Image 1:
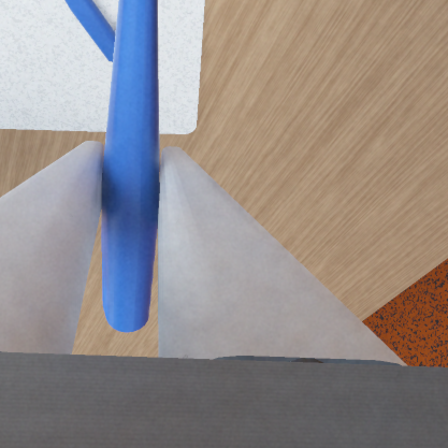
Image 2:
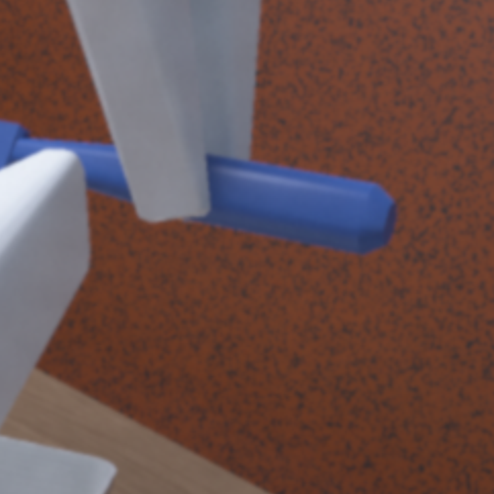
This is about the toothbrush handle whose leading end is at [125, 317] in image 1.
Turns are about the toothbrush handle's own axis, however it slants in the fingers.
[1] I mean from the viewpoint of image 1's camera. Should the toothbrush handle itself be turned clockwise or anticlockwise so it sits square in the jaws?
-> clockwise
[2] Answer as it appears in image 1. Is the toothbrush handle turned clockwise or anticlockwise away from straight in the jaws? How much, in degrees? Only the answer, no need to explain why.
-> 18° anticlockwise
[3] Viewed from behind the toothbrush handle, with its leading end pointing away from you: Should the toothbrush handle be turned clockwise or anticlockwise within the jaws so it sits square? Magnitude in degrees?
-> 18° clockwise
